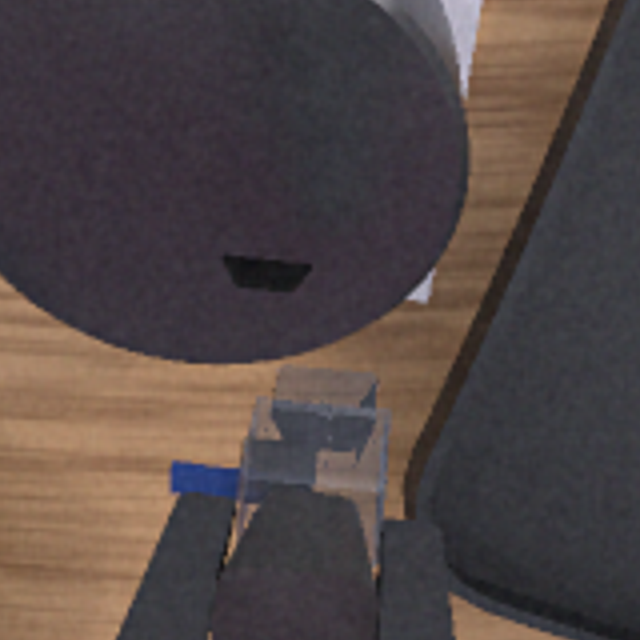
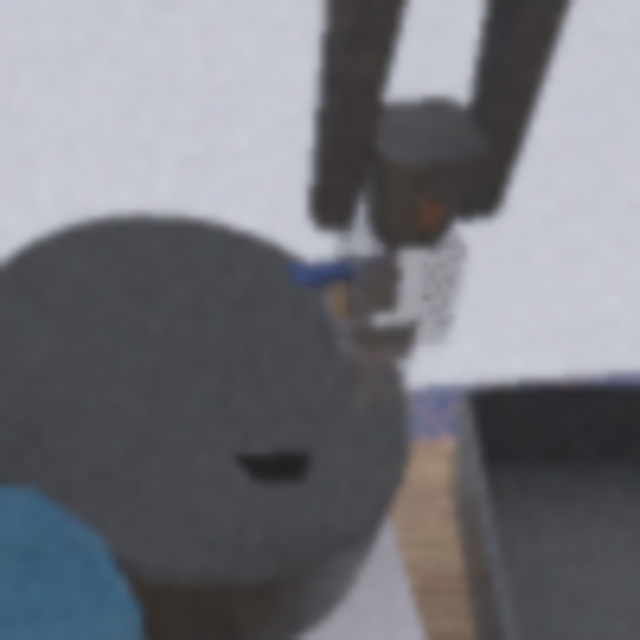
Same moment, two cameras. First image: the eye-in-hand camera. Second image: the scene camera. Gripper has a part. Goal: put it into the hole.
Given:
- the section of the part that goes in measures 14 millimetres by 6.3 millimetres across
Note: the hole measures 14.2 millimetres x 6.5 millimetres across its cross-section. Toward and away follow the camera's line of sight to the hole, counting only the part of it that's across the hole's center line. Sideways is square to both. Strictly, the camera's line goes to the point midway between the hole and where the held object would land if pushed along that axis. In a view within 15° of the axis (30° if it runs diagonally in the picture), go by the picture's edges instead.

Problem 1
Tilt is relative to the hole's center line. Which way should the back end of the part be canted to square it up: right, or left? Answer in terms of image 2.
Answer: It should be canted right.
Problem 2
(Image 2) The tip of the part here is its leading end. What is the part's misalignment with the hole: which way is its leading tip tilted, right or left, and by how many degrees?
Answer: Right, 9.1 degrees
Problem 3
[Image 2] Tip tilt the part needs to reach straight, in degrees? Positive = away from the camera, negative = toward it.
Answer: +8.4°
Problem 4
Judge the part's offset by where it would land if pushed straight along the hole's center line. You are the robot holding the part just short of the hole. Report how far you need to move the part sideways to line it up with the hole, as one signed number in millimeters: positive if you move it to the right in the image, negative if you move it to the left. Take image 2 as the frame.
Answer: -10.3 mm
